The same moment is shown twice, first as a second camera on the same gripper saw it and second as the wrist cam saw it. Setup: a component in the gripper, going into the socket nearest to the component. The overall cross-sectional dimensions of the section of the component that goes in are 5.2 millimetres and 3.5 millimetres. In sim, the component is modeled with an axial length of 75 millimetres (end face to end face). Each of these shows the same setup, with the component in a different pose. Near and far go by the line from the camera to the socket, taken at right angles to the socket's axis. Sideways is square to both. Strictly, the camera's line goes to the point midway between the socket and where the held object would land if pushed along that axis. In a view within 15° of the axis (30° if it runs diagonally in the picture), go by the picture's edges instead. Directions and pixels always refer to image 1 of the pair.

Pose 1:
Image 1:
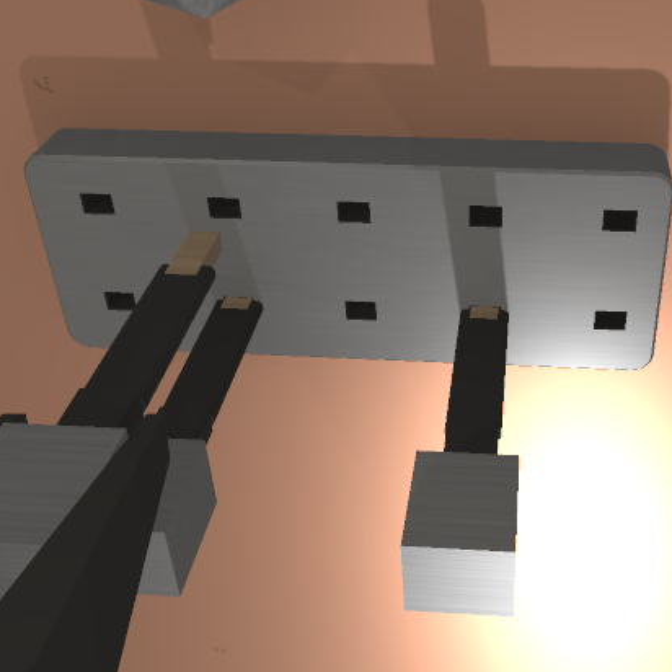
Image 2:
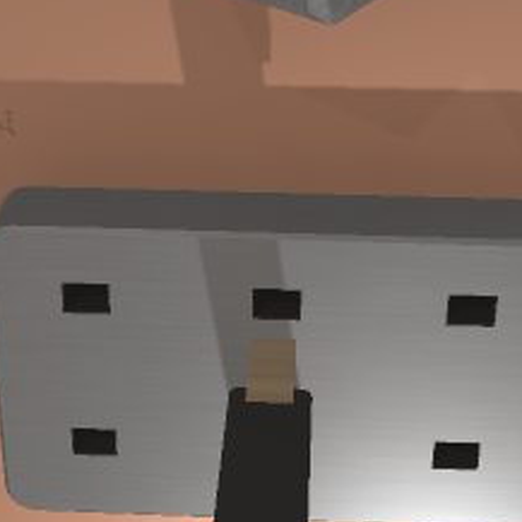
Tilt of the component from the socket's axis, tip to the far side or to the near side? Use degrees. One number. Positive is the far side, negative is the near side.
0

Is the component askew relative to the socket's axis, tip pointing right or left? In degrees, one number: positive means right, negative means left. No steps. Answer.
0

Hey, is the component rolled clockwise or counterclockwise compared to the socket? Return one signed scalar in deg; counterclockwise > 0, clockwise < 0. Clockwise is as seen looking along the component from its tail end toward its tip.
0

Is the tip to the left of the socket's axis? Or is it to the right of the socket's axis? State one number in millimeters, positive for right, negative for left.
0

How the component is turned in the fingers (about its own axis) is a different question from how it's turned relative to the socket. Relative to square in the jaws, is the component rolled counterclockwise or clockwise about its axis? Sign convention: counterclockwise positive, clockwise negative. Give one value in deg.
0

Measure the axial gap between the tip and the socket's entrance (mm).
11 mm

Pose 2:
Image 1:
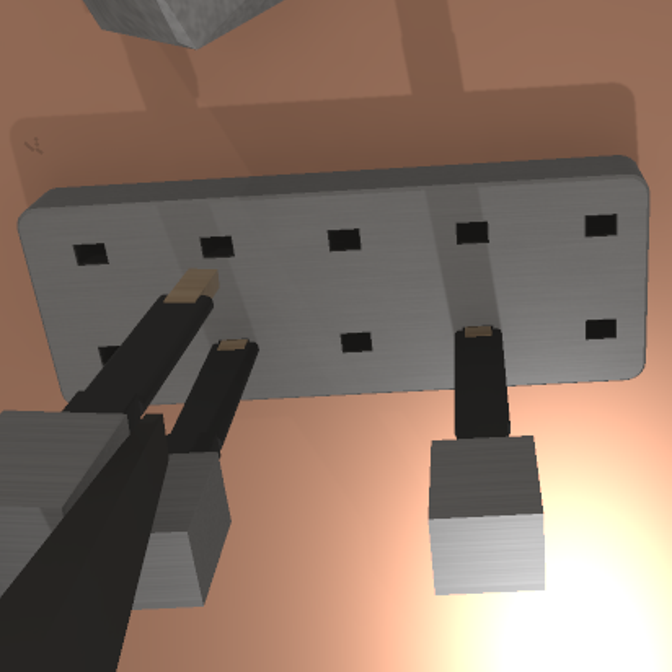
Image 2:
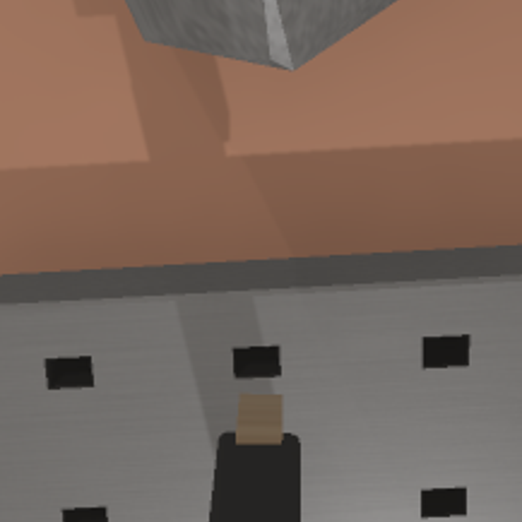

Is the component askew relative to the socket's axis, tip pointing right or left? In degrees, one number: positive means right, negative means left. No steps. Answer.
3

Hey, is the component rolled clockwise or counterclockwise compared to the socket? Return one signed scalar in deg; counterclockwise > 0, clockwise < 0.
-3

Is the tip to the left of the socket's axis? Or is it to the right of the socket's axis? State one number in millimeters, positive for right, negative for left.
1

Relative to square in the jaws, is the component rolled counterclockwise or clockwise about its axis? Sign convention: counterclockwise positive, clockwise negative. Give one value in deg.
0

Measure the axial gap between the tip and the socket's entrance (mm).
11 mm
